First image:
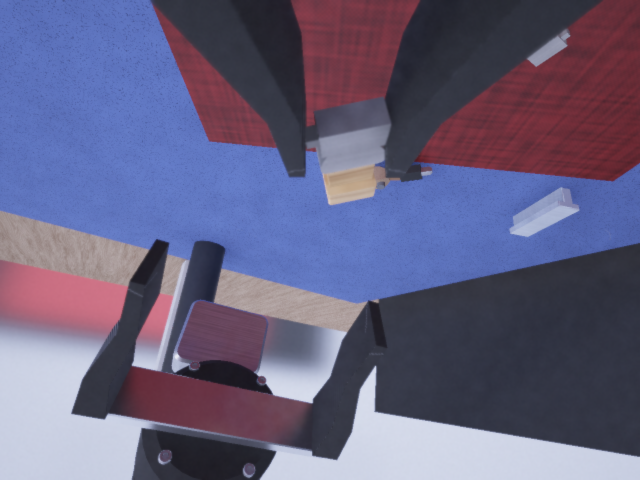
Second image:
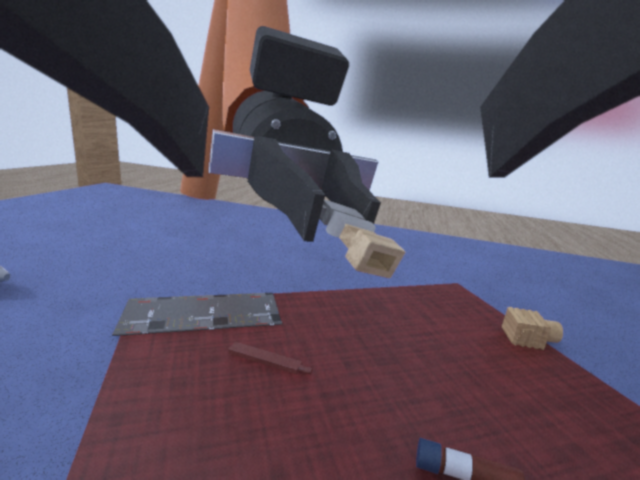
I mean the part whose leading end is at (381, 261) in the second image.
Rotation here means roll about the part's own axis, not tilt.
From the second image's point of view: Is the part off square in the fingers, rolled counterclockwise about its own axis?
No
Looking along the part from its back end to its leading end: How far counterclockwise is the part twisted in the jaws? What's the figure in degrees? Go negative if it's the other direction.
11
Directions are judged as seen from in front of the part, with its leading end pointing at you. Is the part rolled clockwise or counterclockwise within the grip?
Clockwise
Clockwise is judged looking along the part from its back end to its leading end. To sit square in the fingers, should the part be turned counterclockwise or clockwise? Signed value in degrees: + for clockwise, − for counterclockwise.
11
